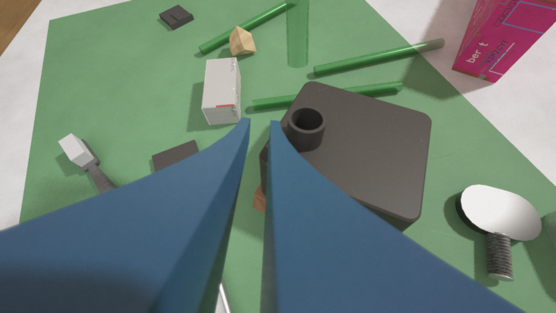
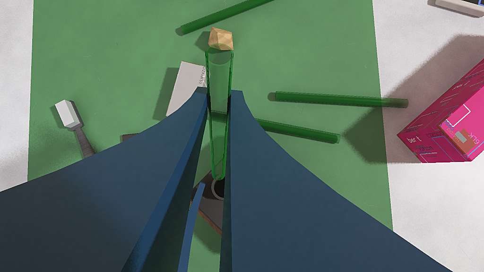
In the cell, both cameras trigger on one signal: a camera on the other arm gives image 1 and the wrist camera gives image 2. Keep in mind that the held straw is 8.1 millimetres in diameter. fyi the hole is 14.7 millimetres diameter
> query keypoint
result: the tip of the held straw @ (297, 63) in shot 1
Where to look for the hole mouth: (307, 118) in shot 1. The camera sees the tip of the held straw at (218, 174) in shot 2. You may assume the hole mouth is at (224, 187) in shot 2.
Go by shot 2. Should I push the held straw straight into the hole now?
No. Swing the held straw's rear end 12° down in the image, pivoting on its leading end. Move the held straw 4.4 mm right and 6.5 mm down in the image. Then slide it straight in.
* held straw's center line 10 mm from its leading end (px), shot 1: (297, 36)
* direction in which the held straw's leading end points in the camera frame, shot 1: [0.06, 0.74, 0.67]
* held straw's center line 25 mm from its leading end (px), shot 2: (218, 160)
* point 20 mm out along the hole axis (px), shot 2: (225, 185)
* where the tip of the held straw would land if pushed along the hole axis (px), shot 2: (218, 177)
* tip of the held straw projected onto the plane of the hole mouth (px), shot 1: (293, 111)
